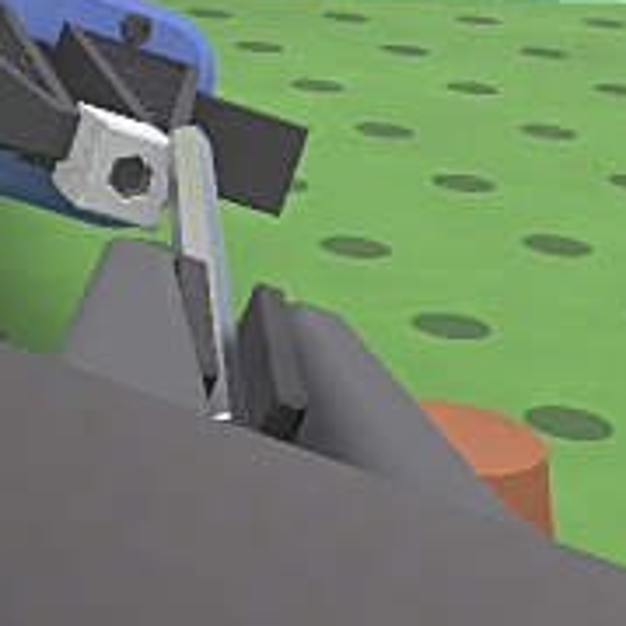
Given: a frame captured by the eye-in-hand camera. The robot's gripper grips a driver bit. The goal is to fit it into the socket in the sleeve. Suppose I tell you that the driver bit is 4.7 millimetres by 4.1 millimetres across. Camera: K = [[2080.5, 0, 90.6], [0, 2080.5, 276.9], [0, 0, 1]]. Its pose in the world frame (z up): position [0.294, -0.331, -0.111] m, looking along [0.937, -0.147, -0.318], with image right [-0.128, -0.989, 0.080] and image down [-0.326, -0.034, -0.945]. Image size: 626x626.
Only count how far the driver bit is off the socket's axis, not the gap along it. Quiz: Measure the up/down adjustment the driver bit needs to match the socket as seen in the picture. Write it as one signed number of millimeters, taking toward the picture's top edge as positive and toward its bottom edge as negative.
-3.9 mm
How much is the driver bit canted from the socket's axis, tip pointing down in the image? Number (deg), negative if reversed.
-9
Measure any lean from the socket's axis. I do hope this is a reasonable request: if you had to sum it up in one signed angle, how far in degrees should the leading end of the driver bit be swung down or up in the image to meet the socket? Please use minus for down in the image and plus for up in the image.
-9°
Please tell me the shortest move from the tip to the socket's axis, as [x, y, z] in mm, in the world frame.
[-0.7, 5.2, -4.2]
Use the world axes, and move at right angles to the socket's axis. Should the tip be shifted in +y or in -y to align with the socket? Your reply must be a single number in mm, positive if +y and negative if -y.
5.2
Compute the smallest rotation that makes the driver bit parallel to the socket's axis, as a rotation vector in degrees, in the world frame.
[1, 9, 8]
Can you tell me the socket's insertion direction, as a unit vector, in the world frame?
[0.99, 0.00, -0.15]
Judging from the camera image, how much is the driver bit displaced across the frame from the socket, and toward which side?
5.4 mm toward the right
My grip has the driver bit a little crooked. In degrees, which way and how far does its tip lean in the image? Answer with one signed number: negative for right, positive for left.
-9°
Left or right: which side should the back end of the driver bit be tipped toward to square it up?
Right
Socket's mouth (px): (131, 178)
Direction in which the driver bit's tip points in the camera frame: [0.02, -0.32, 0.95]
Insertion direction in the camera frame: [-0.14, -0.18, 0.97]
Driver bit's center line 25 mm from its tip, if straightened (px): (236, 175)
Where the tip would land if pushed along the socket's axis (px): (180, 140)
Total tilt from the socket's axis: 12°
